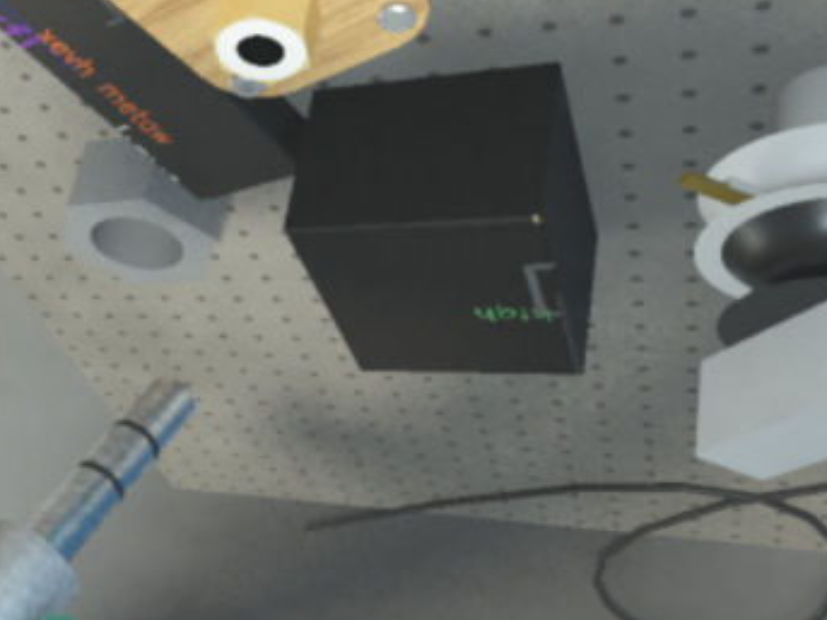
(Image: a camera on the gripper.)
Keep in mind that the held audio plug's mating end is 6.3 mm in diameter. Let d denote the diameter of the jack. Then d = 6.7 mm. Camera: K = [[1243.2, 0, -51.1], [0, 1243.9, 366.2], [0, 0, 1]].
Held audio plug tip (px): [176, 393]
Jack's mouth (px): [260, 50]
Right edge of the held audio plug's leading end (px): [192, 402]
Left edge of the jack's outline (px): [235, 46]
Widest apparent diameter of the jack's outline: 51 px
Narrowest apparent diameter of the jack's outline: 33 px
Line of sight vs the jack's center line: 50.4°
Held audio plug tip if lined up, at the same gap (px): [182, 375]
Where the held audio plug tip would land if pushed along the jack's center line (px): [253, 76]
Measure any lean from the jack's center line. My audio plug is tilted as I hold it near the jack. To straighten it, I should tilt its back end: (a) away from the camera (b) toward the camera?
a
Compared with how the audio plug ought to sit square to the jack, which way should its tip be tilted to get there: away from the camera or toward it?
Toward it
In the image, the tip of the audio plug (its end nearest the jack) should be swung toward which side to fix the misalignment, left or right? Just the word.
left
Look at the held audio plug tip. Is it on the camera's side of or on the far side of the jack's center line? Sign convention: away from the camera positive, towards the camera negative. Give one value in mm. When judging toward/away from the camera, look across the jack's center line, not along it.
5.4
